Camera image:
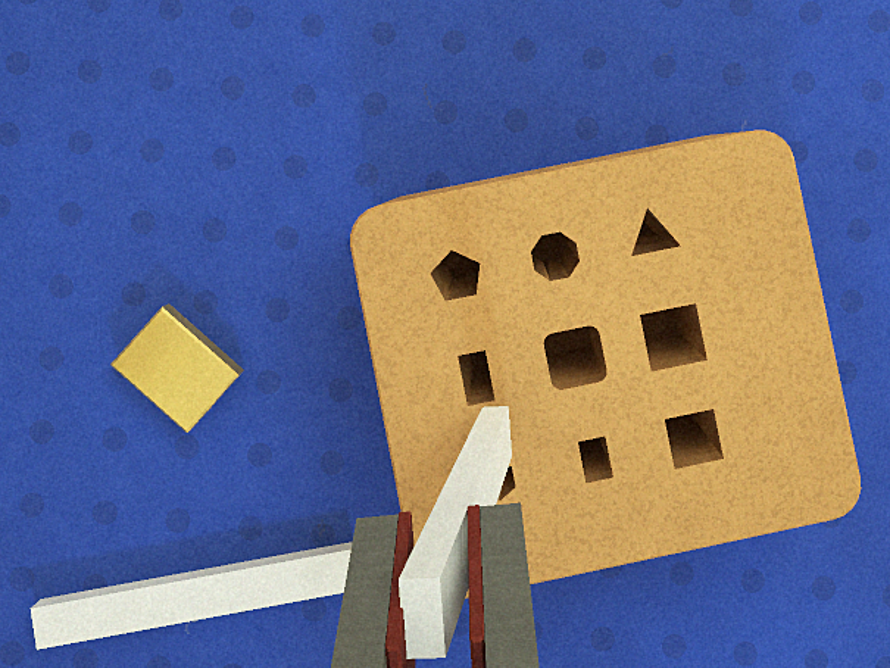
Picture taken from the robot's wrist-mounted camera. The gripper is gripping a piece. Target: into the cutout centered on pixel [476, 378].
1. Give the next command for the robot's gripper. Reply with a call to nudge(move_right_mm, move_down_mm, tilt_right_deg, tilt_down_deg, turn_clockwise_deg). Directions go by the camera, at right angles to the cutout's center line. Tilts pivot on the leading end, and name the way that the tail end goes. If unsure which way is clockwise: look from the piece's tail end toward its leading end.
nudge(-4.5, -10.1, 7, -2, -7)

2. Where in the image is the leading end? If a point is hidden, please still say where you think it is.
(497, 431)

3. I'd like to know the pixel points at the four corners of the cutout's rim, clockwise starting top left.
(457, 355), (485, 350), (495, 400), (467, 406)

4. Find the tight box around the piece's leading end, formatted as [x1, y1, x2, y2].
[482, 405, 511, 456]

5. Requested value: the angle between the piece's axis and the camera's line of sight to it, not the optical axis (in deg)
17.9

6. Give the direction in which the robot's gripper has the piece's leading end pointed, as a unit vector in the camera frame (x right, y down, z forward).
[0.09, 0.01, 1.00]

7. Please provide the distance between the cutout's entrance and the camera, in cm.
22.6 cm

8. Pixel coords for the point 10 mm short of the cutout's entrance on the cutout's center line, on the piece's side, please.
(475, 388)

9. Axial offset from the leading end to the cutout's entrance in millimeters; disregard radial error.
Unclear from nearly end-on: roughly 0 to 16 mm. A look from the side would settle it.

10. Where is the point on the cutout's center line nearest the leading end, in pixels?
(476, 382)

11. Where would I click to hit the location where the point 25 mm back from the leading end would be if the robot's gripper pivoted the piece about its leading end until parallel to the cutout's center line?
(496, 467)

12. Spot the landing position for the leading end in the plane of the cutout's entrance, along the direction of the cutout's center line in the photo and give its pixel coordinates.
(497, 425)
